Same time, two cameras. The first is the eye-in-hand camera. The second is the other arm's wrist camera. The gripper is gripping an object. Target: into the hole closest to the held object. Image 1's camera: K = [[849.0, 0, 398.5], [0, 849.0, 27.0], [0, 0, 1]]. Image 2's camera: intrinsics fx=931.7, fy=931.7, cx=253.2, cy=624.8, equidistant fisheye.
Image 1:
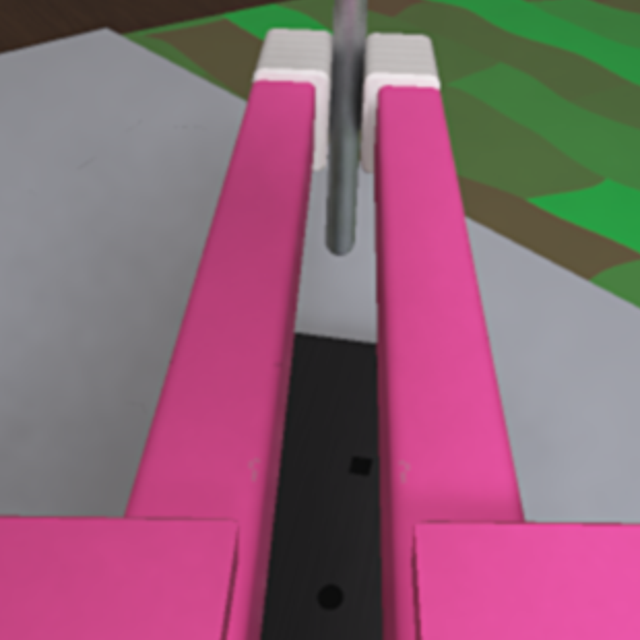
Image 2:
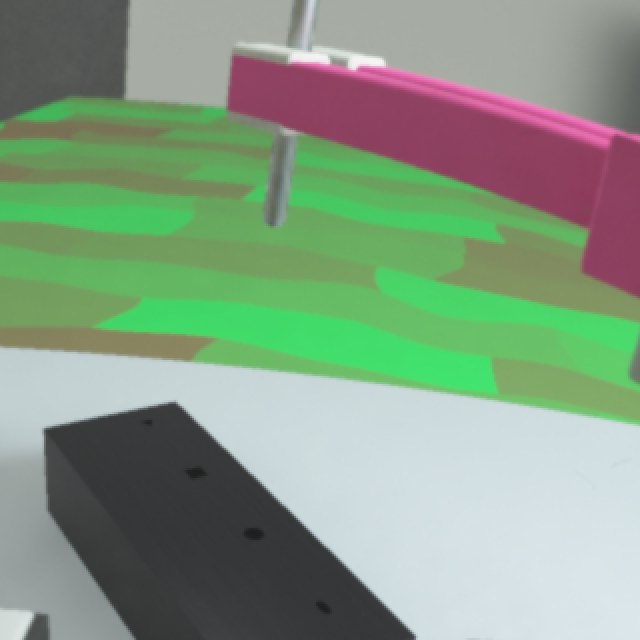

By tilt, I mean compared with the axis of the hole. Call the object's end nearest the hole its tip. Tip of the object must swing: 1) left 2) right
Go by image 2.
2
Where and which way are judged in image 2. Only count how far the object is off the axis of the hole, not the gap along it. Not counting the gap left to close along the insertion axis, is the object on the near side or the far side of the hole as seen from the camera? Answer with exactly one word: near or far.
far
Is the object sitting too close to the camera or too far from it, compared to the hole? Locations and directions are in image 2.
Too far
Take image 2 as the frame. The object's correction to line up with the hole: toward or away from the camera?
Toward
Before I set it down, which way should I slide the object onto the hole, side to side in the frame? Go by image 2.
Right
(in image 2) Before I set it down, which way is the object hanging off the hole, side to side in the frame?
Left
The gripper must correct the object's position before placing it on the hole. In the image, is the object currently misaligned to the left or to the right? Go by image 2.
To the left
